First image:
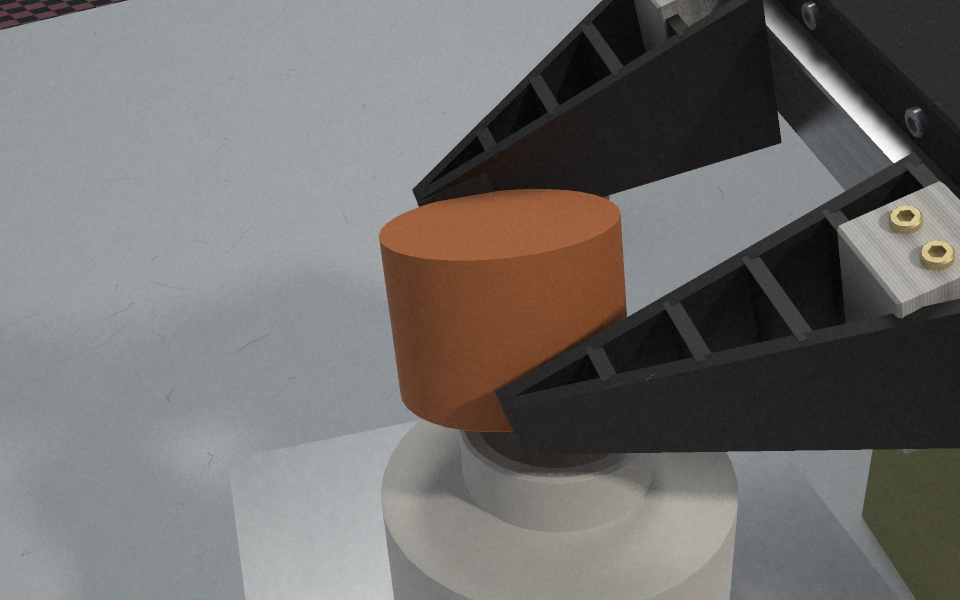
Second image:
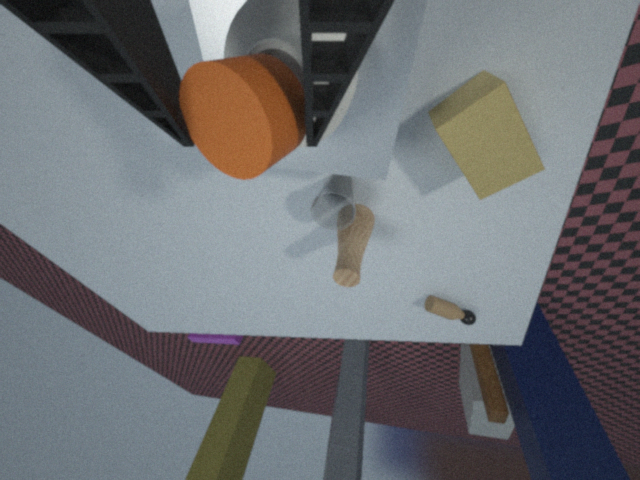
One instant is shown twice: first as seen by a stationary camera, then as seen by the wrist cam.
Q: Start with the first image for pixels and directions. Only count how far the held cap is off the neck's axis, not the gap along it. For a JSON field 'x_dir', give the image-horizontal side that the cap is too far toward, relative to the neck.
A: left

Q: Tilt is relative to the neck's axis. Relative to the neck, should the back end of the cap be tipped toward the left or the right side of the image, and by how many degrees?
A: Toward the right side, 3 degrees

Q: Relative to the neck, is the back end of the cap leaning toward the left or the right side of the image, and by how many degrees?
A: Toward the left side, 3 degrees

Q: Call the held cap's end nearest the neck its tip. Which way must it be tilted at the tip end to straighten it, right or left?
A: left

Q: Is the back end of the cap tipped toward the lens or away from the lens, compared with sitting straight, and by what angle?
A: Away from the lens, 12°
